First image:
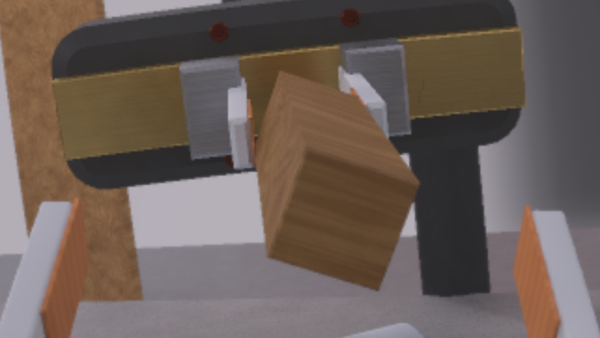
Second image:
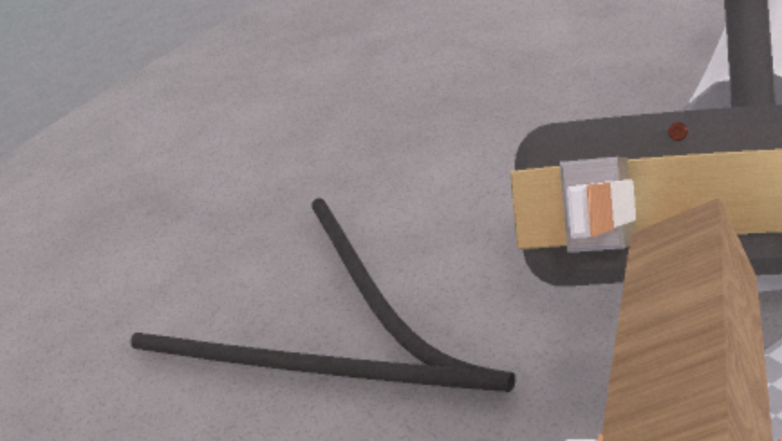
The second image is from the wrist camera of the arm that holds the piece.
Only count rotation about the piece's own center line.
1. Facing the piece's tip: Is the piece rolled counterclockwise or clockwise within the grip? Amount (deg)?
Clockwise, 25 degrees
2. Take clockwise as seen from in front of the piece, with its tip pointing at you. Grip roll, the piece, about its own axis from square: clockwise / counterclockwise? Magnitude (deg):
Clockwise, 25 degrees
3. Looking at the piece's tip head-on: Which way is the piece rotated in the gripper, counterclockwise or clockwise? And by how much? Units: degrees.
Clockwise, 25 degrees
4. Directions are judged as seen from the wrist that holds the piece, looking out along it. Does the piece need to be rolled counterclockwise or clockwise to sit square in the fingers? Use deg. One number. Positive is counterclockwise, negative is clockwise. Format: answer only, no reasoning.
-25
